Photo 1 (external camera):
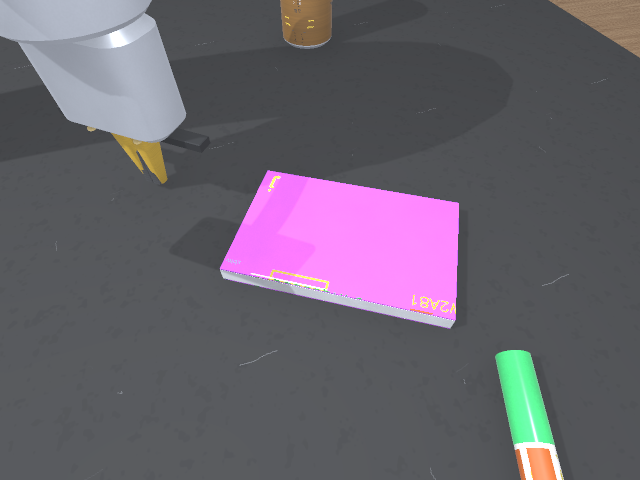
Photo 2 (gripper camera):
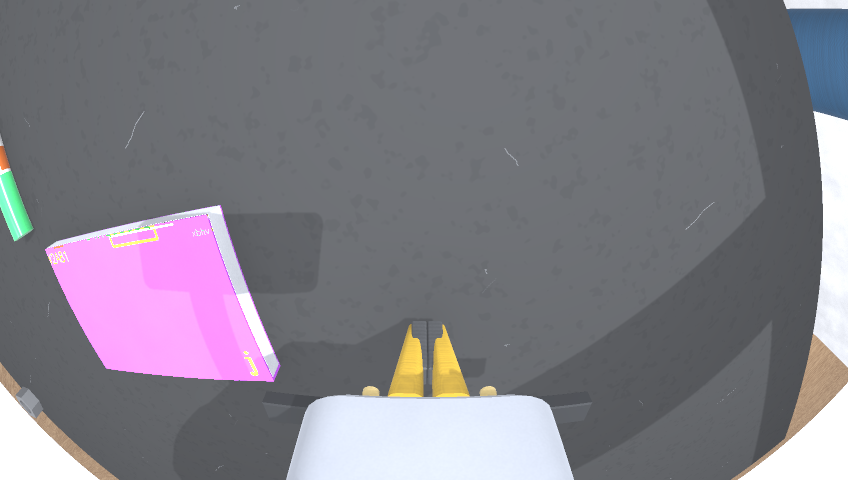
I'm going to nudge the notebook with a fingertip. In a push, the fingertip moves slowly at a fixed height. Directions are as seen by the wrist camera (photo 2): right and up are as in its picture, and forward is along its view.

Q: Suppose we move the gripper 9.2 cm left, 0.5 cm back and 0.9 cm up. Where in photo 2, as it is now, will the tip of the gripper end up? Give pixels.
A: [219, 301]

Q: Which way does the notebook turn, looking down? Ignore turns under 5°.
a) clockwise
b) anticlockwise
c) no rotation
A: c
